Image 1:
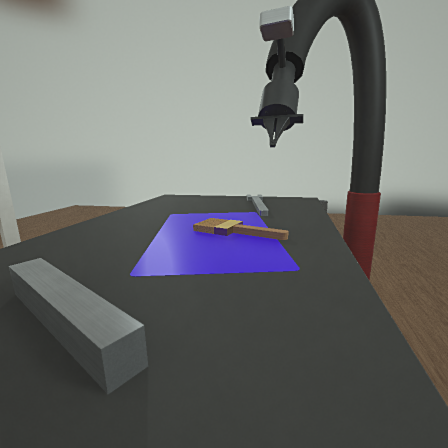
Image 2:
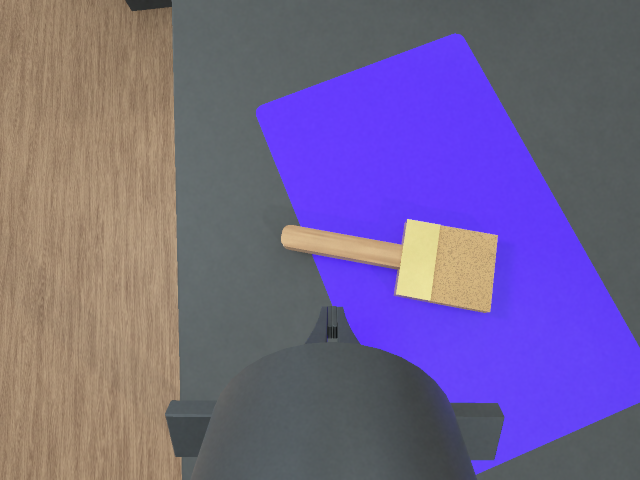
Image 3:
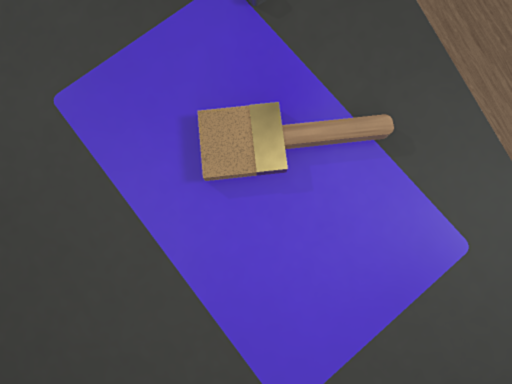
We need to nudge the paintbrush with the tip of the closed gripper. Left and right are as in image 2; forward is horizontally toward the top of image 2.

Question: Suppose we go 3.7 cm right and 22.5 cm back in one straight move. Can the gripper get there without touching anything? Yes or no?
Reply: Yes
